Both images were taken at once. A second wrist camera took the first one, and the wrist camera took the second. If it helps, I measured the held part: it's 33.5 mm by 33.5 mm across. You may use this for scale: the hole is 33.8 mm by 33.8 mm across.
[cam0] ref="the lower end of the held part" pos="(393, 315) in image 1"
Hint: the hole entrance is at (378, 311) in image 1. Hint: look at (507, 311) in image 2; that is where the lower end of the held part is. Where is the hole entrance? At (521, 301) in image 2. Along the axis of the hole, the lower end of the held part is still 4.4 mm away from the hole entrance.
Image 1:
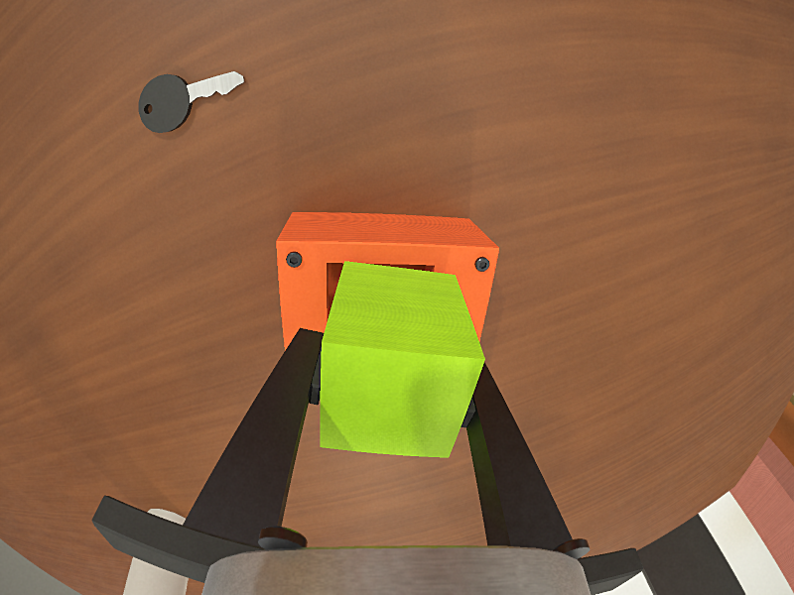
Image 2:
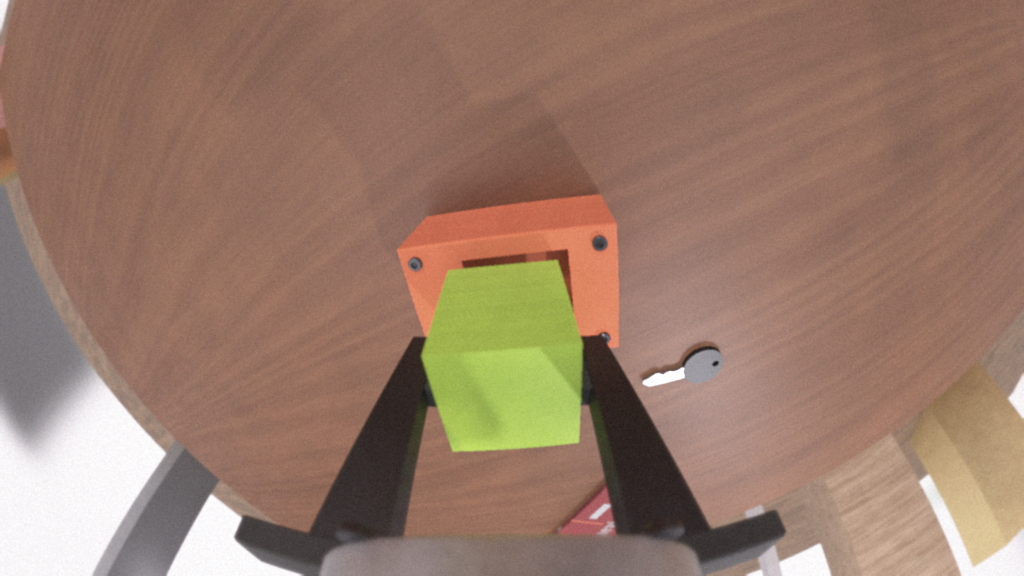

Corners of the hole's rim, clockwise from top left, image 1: (326, 262), (434, 265), (422, 352), (327, 352)
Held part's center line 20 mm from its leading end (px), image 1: (393, 353)
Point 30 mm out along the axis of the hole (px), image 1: (386, 369)
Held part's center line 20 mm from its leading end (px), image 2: (508, 349)
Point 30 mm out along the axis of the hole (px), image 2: (514, 360)
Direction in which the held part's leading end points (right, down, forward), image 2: [-0.01, -0.47, 0.88]
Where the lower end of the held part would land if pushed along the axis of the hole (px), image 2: (509, 304)
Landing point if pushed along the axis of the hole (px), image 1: (391, 308)

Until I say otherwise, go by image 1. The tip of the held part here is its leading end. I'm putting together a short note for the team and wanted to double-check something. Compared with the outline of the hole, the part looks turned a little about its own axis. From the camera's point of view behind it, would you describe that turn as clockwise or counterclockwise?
Clockwise

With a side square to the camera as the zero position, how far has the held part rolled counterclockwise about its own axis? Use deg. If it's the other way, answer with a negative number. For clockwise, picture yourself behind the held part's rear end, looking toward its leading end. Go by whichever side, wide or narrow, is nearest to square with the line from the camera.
-8.2

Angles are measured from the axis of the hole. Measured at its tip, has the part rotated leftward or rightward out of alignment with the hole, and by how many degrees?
Rightward, 5.8°

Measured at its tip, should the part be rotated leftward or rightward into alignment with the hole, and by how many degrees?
Leftward, 5.8°

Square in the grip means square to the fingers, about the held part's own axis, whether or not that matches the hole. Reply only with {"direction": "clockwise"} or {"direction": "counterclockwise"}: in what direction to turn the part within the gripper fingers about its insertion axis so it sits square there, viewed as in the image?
{"direction": "clockwise"}

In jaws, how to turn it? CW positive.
+5.4°

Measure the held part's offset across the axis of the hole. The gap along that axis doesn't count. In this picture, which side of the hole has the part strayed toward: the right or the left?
It has strayed toward the right.
